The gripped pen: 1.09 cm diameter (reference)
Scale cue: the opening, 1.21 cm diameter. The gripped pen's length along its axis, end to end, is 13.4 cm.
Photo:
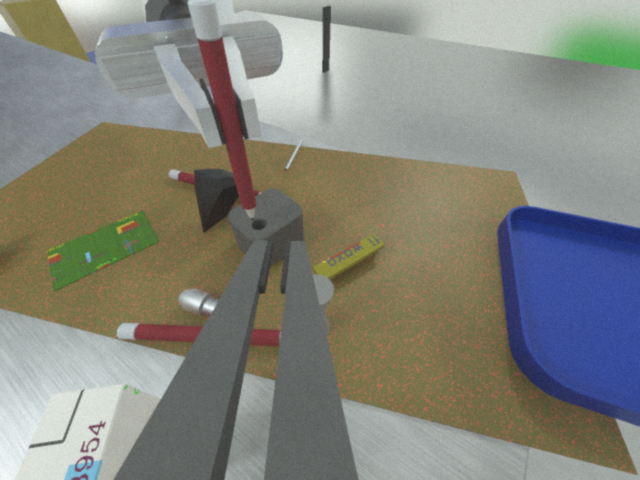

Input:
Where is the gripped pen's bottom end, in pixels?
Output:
(252, 220)
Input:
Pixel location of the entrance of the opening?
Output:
(258, 223)
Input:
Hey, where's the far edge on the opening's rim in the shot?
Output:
(257, 218)
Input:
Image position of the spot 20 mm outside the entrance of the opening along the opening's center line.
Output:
(254, 205)
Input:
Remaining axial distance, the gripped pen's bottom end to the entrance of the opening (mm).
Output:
5.5 mm
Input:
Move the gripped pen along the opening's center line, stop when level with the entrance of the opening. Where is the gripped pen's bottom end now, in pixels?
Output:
(254, 225)
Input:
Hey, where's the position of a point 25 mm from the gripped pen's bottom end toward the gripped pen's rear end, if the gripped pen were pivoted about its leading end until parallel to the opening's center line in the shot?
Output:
(246, 196)
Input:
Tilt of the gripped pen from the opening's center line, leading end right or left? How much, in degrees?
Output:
Left, 1.1 degrees
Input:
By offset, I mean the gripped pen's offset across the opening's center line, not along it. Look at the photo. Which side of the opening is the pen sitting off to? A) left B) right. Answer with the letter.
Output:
A
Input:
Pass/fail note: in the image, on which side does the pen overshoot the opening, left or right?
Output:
Left
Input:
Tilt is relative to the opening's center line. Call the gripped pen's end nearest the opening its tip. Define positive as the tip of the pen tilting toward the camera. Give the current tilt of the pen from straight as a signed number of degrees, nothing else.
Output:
-1.9
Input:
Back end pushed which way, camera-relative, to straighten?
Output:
Away from the camera.
